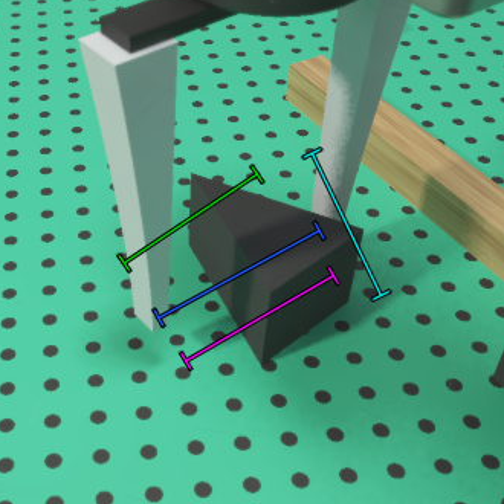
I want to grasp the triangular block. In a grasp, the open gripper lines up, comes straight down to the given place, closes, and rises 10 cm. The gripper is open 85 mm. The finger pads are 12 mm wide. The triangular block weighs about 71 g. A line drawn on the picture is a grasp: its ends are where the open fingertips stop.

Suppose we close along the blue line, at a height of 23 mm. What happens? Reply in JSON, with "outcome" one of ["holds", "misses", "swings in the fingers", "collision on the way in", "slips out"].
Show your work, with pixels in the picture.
Open fingertips: (158, 317) and (319, 230)
Way in: clear.
The fingers overlap it by 19 mm from their tips.
Width at the pads: 37 mm
Once gripped, the pads press on it about 20° from head-on.
Weight: about 71 g
Center of mass: (268, 266), 2 mm horizontally from the middle of where it's gripped
The pads can hold that.
Answer: {"outcome": "holds"}
